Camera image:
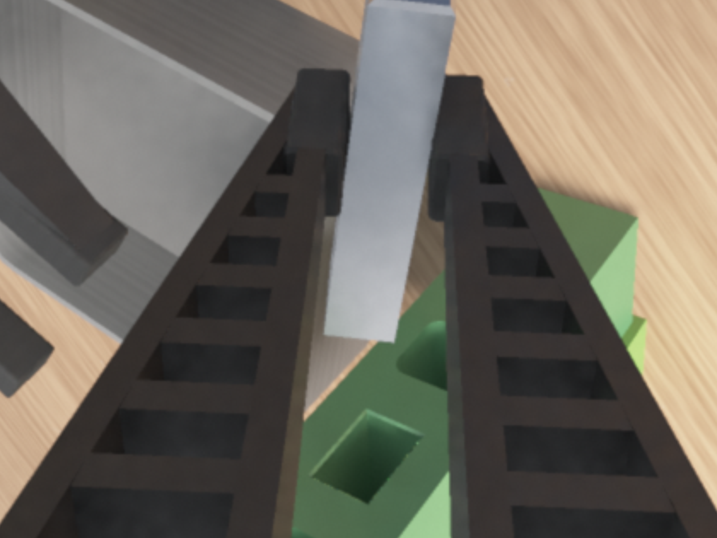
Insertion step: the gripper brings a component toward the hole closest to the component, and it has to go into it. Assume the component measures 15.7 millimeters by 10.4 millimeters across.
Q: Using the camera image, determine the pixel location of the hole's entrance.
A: (367, 454)
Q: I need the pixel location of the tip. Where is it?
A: (360, 302)
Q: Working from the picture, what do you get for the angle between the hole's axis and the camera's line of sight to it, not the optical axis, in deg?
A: 43°
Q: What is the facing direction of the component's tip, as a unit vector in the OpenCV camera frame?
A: [-0.12, 0.79, 0.60]
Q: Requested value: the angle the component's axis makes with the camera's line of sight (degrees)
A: 44°
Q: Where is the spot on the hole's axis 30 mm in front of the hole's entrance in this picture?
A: (354, 316)
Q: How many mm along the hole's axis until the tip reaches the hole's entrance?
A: 33.4 mm
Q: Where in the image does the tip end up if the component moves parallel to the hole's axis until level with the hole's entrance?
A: (374, 458)
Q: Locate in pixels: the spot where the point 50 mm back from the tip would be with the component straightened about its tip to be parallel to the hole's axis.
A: (334, 6)
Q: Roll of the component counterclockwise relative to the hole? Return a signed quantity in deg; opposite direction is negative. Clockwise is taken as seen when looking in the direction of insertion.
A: 32
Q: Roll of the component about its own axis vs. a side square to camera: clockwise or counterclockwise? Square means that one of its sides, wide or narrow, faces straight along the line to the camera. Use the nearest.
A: counterclockwise
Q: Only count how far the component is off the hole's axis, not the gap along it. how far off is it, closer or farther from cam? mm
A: closer, 1.0 mm
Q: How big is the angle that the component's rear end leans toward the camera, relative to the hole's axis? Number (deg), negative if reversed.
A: 8
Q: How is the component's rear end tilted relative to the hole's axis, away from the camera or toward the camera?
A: toward
